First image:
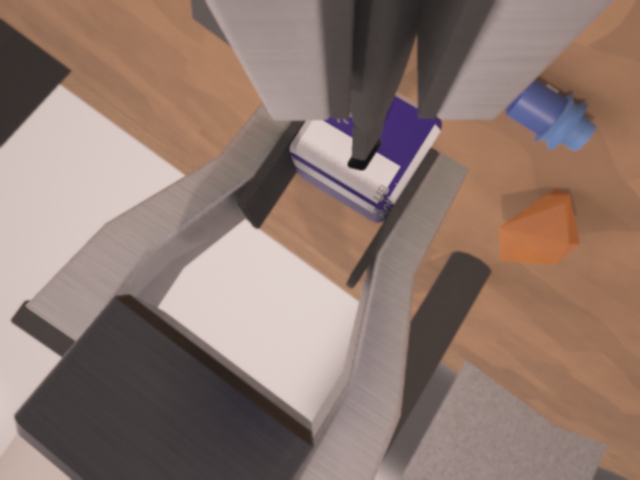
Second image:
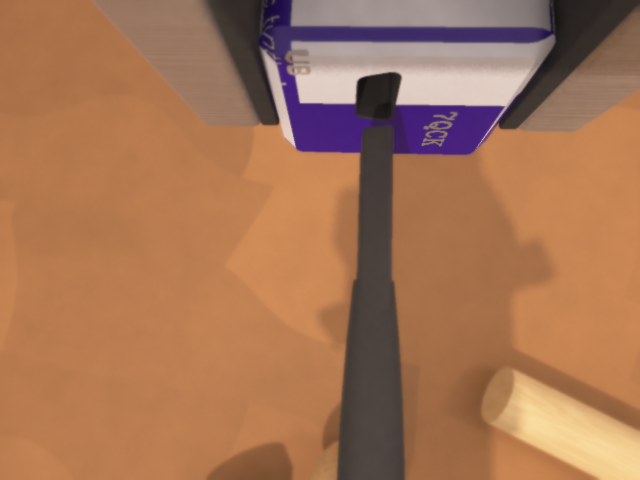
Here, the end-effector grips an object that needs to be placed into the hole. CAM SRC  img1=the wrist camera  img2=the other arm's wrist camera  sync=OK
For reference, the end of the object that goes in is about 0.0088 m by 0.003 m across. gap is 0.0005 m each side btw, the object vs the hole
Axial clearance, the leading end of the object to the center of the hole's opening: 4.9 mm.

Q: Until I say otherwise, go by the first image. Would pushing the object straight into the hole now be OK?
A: Yes. It's lined up and straight, so push it straight in.
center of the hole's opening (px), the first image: (365, 151)
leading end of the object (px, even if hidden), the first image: (367, 143)
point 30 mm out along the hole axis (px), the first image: (374, 93)
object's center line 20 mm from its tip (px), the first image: (373, 105)
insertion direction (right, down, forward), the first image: [0.05, 0.10, 0.99]
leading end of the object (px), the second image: (375, 142)
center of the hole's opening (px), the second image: (376, 98)
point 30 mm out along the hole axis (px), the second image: (370, 386)
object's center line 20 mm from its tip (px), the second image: (371, 333)
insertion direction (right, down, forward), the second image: [0.04, -0.98, 0.19]
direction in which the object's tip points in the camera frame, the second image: [0.04, -0.98, 0.19]
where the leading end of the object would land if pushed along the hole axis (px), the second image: (375, 100)
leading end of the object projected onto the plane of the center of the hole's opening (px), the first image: (366, 150)
